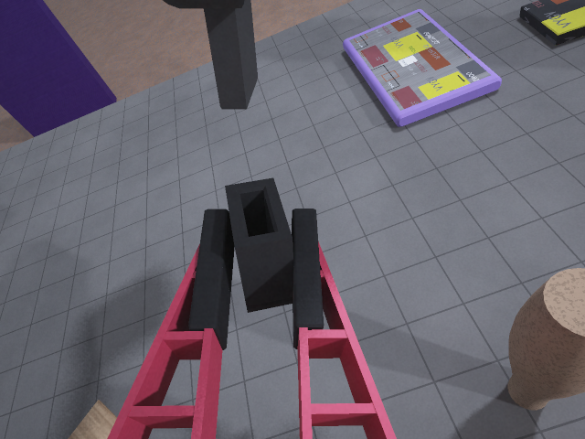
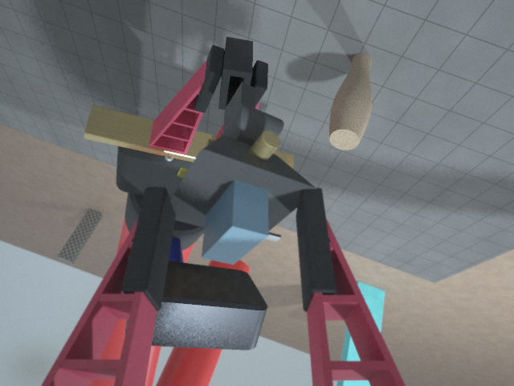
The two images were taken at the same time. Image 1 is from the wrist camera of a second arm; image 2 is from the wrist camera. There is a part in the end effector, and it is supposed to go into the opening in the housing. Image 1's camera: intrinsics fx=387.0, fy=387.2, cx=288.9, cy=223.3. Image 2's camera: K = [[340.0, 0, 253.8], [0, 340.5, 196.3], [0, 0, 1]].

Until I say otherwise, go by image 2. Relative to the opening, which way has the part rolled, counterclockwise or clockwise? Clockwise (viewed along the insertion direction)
clockwise

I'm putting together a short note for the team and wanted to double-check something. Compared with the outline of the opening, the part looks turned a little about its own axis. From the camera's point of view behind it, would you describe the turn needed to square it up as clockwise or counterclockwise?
Counterclockwise

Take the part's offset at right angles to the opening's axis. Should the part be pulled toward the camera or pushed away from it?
pushed

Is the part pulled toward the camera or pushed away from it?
pulled

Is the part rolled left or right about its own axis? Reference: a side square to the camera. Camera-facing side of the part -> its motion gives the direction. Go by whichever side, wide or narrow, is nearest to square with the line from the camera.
right

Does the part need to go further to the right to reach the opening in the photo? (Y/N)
N

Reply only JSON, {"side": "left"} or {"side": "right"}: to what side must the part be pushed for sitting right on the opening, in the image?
{"side": "left"}

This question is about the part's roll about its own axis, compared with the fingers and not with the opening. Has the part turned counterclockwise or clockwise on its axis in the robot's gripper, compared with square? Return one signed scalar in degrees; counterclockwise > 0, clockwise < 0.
-28
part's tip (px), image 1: (240, 93)
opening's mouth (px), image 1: (256, 209)
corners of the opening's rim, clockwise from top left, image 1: (239, 191), (262, 187), (274, 229), (248, 234)
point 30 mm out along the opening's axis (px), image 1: (238, 74)
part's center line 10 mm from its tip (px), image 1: (234, 43)
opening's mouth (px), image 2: (234, 92)
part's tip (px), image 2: (239, 98)
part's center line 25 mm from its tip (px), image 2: (237, 151)
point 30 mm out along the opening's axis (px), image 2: (231, 144)
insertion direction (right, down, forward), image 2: [0.01, -0.82, 0.57]
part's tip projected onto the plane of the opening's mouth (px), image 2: (241, 64)
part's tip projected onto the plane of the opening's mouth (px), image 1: (250, 173)

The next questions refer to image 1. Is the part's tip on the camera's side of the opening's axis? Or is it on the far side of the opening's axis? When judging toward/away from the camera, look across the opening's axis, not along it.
far side

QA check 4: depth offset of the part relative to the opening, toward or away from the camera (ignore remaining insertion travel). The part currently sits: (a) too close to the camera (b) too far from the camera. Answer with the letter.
b
